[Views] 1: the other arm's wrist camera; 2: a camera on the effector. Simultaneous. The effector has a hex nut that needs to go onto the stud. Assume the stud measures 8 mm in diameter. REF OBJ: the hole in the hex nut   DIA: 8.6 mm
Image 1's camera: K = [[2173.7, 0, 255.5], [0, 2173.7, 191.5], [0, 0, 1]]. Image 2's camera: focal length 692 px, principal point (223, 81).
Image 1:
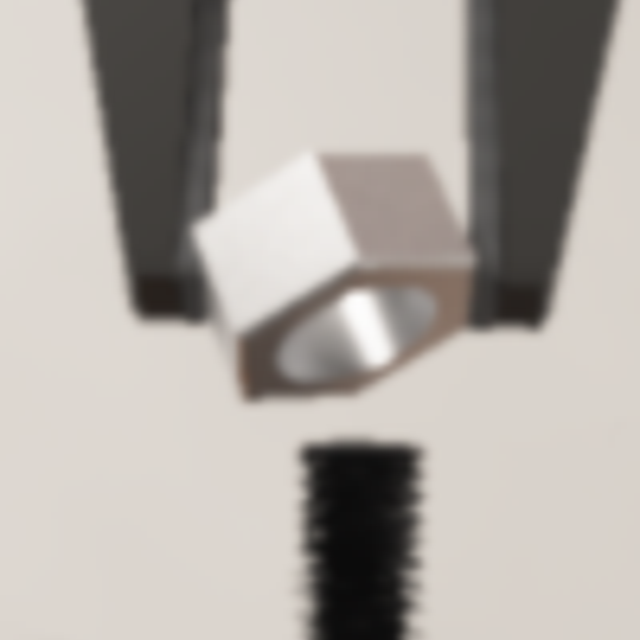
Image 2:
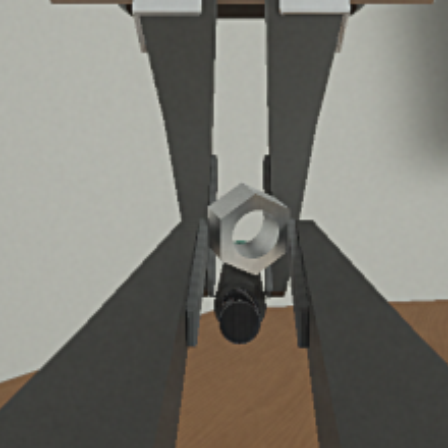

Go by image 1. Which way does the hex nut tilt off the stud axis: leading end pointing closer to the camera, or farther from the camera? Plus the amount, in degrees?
18° closer

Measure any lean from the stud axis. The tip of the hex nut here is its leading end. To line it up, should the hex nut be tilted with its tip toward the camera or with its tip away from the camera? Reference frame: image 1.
Tilt it 18° with its tip away from the camera.

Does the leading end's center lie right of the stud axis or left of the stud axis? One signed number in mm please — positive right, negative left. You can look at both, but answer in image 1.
0

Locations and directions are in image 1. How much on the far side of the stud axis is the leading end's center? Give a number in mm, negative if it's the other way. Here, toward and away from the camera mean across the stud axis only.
-18

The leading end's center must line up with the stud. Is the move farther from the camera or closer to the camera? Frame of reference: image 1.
farther

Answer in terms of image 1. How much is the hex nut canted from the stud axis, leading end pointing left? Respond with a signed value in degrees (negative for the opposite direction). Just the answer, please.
-21

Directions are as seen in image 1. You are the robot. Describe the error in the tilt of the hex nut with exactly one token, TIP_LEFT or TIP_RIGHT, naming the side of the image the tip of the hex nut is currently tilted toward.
TIP_RIGHT
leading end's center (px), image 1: (357, 335)
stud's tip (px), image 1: (362, 447)
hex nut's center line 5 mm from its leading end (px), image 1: (323, 255)
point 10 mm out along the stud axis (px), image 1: (364, 280)
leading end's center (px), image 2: (241, 221)
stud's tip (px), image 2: (239, 322)
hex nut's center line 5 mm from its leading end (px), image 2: (251, 231)
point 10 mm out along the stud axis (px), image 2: (239, 335)
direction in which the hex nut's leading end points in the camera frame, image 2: [-0.34, -0.16, 0.93]
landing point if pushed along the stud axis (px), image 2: (241, 219)
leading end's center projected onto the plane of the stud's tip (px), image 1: (356, 402)

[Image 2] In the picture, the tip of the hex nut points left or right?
left
